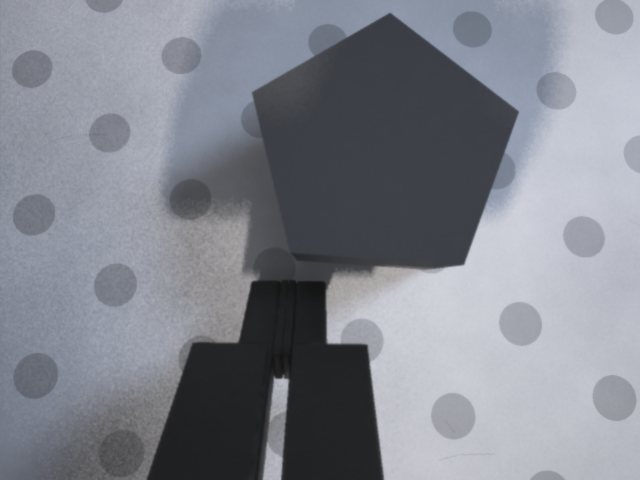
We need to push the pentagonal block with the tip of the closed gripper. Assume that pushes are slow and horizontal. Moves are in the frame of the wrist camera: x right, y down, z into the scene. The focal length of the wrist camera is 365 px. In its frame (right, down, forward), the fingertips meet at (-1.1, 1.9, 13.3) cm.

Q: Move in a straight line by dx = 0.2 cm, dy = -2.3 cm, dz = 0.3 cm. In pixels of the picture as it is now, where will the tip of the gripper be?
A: (296, 228)

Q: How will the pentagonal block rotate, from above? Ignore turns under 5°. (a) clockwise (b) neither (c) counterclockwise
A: a
